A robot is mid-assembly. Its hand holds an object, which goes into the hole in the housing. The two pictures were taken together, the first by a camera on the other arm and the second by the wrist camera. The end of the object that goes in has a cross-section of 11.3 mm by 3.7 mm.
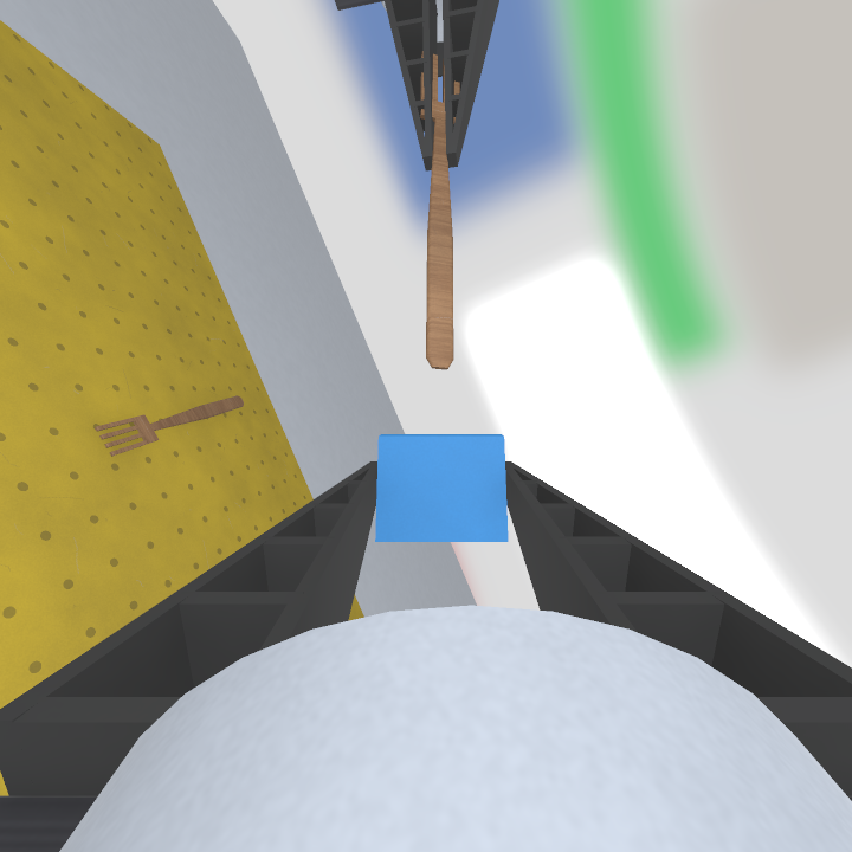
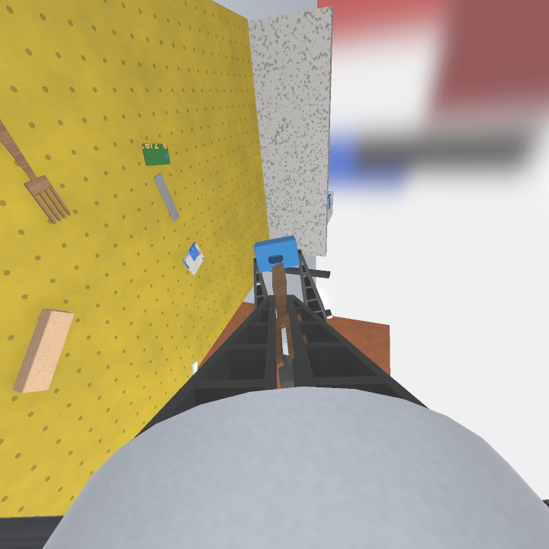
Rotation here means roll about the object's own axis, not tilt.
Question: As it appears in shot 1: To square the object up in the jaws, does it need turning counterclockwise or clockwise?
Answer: Counterclockwise
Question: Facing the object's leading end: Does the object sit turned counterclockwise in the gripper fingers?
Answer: No
